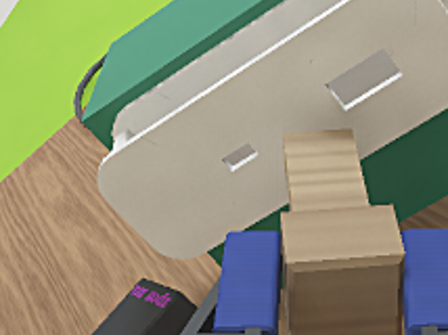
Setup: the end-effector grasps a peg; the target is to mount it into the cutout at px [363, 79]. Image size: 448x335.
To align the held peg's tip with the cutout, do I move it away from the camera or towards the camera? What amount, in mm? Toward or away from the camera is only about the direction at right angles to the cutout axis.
Towards, 9 mm
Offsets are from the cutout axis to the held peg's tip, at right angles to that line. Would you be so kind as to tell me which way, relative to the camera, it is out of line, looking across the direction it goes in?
Away from the camera
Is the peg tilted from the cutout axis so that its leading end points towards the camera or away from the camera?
Towards
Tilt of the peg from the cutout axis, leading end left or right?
Left
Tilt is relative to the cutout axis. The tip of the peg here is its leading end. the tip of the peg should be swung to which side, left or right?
right
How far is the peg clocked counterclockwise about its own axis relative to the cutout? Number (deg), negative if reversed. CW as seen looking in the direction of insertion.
-34.6
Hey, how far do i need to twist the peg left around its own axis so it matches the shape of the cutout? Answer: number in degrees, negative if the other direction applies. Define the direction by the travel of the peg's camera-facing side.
+34.6
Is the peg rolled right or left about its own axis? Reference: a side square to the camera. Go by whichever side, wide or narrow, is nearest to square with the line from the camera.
Right
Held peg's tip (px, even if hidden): (317, 142)
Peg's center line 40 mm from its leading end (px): (343, 289)
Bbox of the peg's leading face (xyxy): [287, 130, 346, 154]
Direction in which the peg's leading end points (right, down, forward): [-0.14, -0.63, 0.77]
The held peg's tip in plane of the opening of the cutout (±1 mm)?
No
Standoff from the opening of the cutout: 7 mm
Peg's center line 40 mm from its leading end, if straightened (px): (313, 278)
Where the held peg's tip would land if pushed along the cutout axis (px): (317, 123)
